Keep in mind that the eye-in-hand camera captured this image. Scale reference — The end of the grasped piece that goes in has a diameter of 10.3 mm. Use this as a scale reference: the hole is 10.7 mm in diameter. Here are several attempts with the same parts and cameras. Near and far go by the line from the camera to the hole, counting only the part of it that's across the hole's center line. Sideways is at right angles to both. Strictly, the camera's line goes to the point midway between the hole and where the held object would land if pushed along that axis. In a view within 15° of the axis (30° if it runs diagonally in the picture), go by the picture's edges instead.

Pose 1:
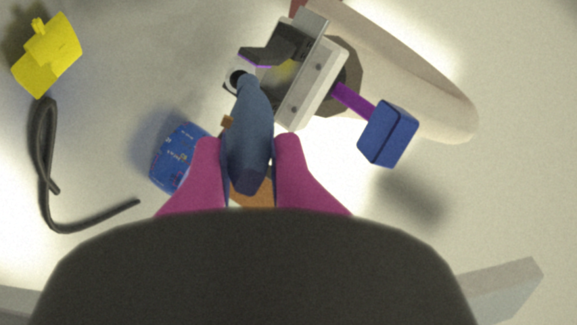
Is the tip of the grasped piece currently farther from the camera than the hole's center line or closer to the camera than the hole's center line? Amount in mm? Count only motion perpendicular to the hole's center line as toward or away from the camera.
closer, 3.1 mm

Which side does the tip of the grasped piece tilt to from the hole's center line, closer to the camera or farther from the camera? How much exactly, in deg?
0 degrees
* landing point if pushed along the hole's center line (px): [248, 74]

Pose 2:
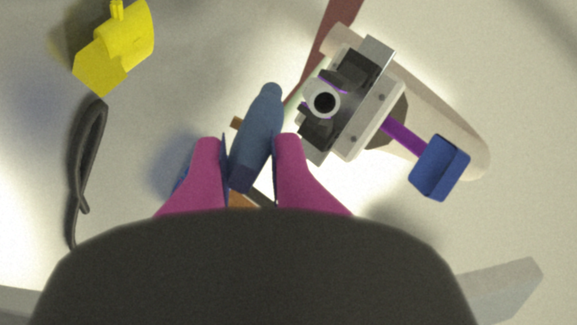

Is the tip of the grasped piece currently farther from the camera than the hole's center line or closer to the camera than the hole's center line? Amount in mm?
closer, 17.8 mm
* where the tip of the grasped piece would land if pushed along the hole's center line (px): [271, 91]

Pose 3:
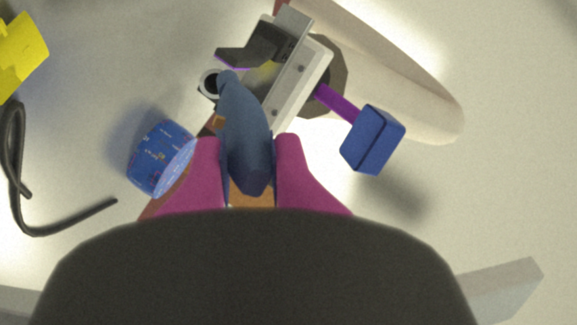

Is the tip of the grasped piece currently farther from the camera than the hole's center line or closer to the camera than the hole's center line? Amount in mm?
closer, 3.8 mm
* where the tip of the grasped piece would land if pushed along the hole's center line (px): [227, 77]

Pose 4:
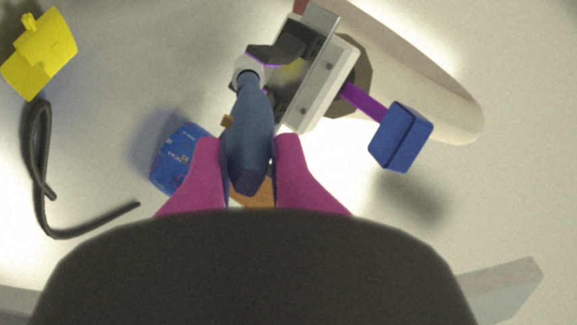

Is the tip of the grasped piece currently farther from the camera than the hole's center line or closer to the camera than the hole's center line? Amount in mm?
0.0 mm

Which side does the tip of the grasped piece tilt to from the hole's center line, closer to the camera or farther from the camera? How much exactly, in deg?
0 degrees
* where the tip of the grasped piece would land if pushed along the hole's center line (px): [248, 80]

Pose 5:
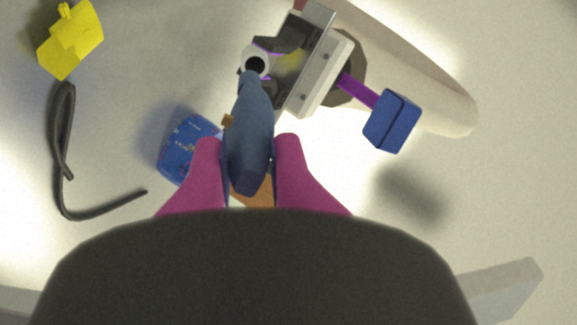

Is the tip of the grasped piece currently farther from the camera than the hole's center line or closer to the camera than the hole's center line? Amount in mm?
closer, 0.8 mm

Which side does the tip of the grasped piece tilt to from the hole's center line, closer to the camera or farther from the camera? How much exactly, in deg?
closer, 1 degree
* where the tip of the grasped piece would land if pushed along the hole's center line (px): [249, 64]

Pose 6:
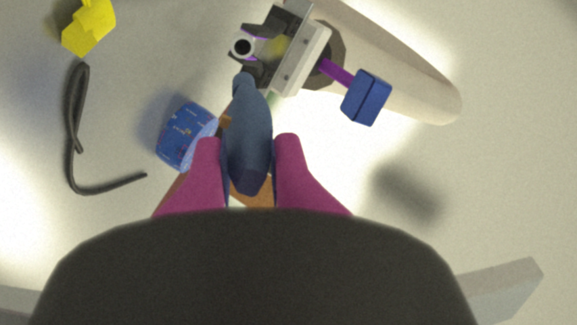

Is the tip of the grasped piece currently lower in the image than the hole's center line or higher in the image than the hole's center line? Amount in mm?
lower, 2.3 mm

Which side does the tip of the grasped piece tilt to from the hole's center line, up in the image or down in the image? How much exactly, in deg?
0 degrees
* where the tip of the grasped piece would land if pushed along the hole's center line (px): [242, 50]

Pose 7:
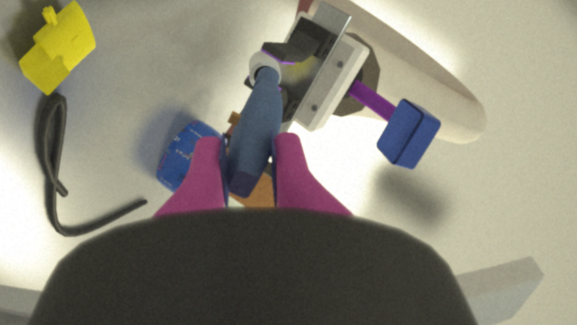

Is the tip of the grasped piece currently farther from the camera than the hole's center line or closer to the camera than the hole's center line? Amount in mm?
closer, 2.1 mm

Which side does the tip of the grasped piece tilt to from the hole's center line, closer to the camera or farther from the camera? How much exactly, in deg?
closer, 1 degree
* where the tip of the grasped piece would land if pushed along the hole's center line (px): [267, 72]
